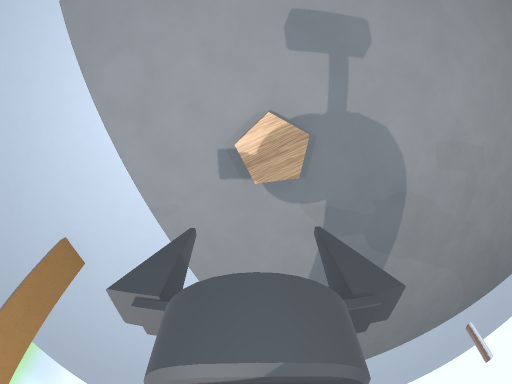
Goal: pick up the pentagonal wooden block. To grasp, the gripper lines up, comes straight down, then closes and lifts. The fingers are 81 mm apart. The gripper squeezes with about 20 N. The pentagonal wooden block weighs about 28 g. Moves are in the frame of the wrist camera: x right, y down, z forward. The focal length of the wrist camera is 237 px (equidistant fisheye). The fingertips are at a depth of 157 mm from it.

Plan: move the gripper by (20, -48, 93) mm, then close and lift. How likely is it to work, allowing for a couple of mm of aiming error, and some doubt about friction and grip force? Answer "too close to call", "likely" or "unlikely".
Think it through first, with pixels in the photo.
Open fingertips: (236, 172) and (311, 171)
Their height above the table: 7 mm
Way in: clear.
The fingers overlap it by 5 mm from their tips.
Width at the pads: 55 mm
Once gripped, the pads press on it about 20° from head-on.
Weight: about 28 g
Center of mass: (273, 149), 24 mm horizontally from the middle of where it's gripped
The pads can hold that.
Answer: likely

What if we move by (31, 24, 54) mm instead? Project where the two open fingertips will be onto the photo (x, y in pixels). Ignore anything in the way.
(244, 247) and (330, 245)

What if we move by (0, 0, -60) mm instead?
(163, 252) and (346, 250)
